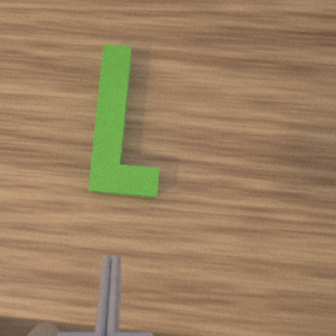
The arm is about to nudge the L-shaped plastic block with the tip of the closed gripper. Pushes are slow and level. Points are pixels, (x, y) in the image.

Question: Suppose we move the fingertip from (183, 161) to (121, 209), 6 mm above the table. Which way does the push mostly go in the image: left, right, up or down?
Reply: left

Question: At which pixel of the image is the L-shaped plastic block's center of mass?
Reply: (116, 133)

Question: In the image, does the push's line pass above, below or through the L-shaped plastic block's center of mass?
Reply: Below it

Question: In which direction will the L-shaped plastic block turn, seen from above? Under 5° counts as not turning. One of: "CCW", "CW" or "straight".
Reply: CW
